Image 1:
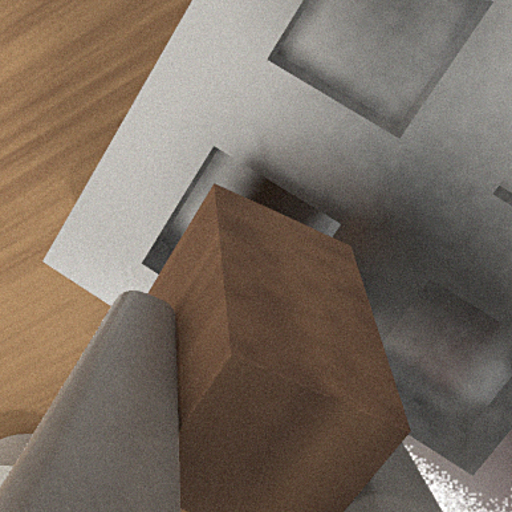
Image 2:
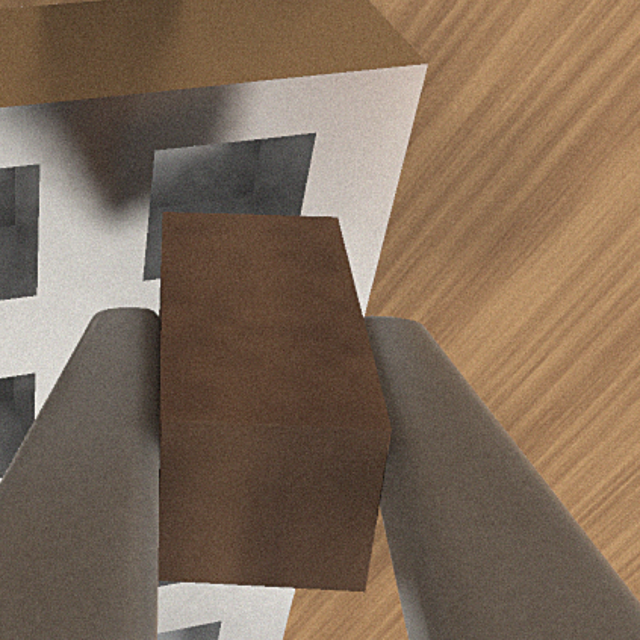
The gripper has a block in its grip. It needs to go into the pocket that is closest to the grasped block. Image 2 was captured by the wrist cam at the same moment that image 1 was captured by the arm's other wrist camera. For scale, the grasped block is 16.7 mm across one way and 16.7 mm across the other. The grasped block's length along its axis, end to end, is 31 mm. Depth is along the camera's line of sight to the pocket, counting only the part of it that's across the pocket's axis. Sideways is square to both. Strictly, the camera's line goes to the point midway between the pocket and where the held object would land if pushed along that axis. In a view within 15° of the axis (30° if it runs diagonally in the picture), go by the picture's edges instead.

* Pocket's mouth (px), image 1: [237, 244]
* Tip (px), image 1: [244, 273]
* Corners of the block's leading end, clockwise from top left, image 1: [214, 182], [350, 245], [272, 356], [143, 300]
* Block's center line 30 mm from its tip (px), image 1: [268, 456]
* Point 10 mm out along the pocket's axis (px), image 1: [225, 265]
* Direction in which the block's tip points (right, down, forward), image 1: [0.08, -0.48, 0.87]
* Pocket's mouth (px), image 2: [227, 209]
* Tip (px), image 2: [244, 286]
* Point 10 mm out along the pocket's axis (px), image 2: [260, 269]
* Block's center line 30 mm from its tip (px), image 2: [266, 502]
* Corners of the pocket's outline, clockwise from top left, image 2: [154, 150], [316, 132], [291, 261], [142, 281]
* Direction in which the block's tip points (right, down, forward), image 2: [0.08, -0.48, 0.87]
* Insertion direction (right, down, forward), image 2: [-0.23, -0.59, 0.78]
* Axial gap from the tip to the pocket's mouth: 11 mm
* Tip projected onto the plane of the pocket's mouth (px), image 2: [207, 216]
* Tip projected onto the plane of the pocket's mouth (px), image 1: [256, 249]

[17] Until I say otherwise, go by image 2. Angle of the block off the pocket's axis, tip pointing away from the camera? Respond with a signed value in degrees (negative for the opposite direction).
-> 16

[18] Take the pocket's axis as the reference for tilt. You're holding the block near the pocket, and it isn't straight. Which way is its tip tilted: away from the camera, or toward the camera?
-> away

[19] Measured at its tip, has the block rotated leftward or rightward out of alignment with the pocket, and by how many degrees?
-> Rightward, 12°

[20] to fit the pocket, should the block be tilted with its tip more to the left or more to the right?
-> left

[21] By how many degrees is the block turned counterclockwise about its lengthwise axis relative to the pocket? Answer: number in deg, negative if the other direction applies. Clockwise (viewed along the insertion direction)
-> 2

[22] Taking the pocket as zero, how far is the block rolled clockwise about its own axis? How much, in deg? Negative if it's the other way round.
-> -2
